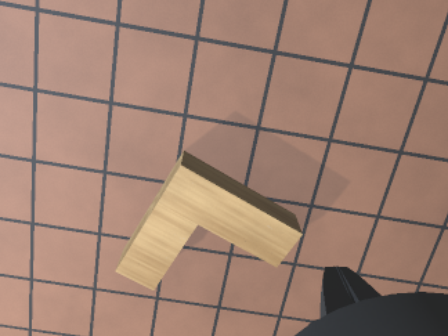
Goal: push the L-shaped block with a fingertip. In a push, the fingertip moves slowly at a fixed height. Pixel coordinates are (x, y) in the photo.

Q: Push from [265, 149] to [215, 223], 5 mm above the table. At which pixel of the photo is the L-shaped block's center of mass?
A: [201, 220]

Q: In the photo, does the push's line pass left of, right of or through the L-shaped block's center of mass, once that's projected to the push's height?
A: Right of it

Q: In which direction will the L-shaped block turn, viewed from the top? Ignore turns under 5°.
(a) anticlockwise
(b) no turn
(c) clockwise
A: c
